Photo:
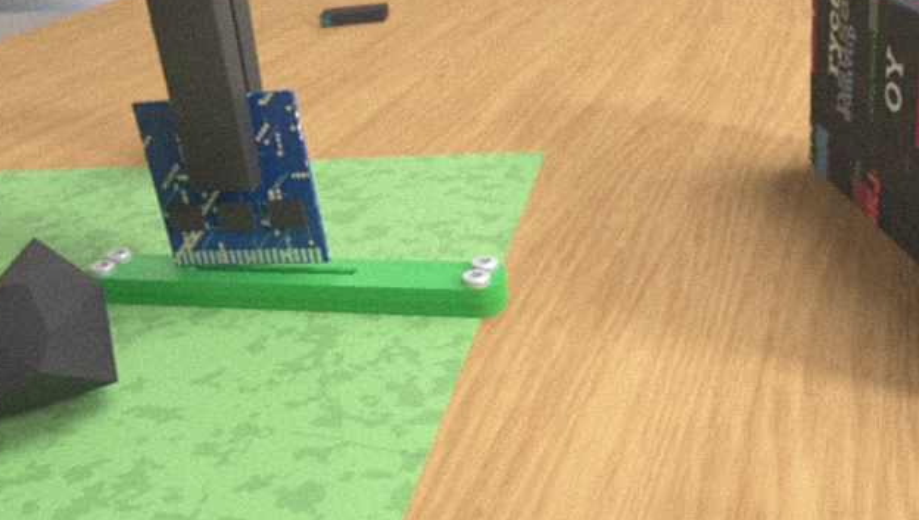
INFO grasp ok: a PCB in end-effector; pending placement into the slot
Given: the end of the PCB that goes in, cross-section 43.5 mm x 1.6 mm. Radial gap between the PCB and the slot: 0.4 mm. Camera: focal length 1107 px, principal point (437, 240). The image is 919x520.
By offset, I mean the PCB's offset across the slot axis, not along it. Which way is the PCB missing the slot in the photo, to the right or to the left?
It's missing it to the left.

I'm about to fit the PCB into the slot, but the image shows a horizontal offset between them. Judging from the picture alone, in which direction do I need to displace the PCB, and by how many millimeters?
Right, 5 mm.

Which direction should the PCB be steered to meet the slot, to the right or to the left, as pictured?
It should be steered to the right.

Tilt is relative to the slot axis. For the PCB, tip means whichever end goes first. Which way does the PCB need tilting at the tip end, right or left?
Left

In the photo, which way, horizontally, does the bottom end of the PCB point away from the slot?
Right

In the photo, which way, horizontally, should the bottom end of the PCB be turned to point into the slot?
Left

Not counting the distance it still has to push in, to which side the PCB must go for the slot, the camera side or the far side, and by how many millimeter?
To the camera side, 3 mm.

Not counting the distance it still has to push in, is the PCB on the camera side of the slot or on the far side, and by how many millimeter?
On the far side, 3 mm.
